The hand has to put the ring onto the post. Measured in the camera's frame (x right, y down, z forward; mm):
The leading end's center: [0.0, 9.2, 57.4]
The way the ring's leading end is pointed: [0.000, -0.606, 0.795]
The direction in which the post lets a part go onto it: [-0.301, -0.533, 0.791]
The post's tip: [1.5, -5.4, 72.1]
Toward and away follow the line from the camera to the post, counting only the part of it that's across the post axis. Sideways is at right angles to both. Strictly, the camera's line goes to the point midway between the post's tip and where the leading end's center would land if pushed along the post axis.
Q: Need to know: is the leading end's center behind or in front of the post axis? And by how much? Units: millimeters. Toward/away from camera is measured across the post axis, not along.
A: 0.5 mm behind
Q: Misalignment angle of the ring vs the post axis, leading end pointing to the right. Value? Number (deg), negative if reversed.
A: +17.4
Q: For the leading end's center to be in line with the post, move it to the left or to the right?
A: right
